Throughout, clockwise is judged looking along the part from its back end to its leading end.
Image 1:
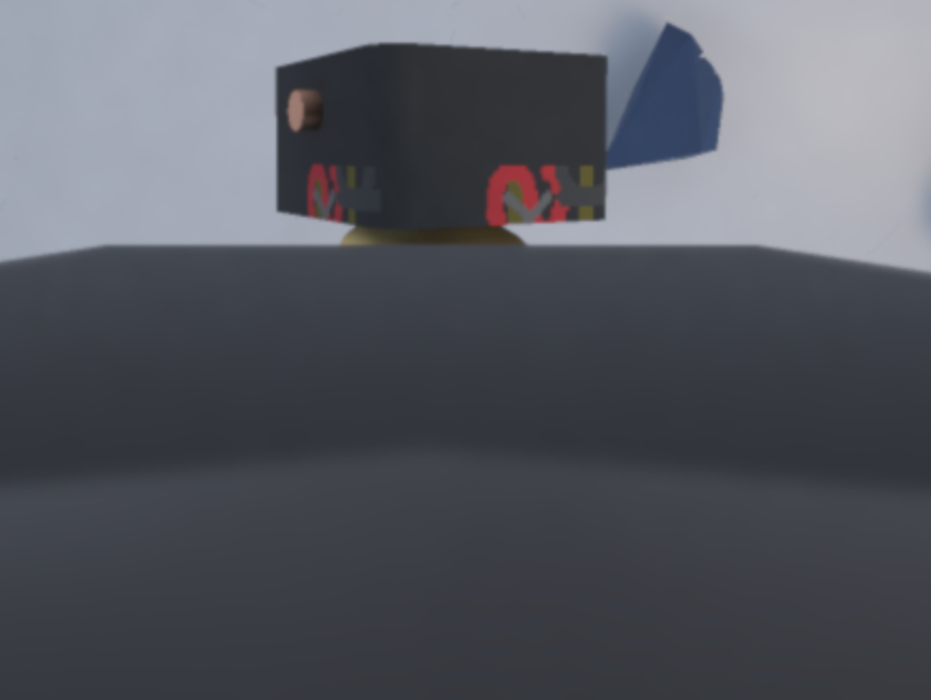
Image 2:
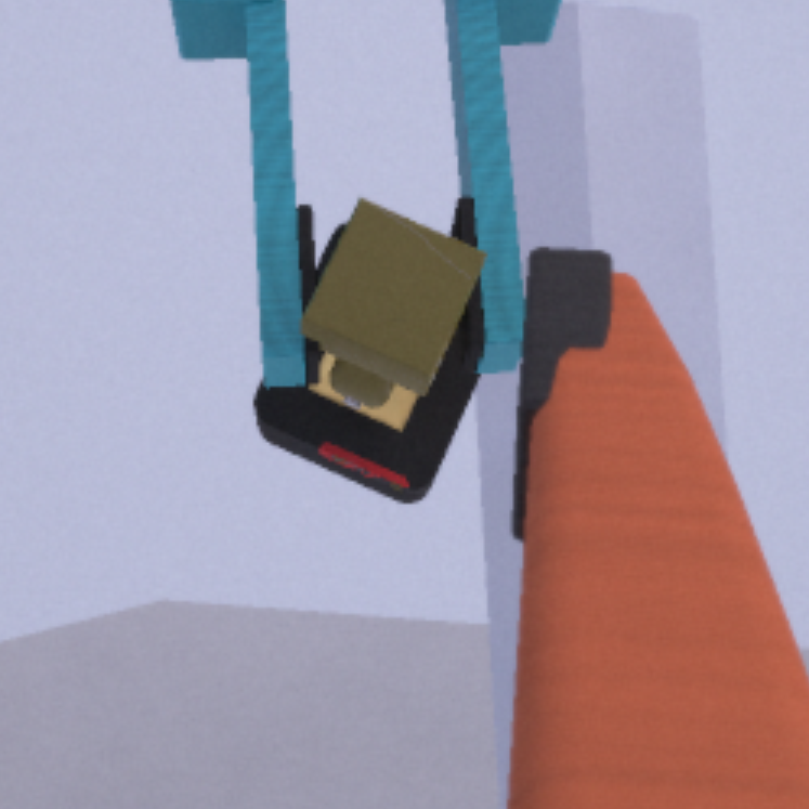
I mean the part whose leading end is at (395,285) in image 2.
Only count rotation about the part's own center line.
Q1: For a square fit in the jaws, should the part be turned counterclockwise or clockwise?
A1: Clockwise
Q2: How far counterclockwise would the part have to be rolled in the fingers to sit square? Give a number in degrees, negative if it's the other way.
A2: -28
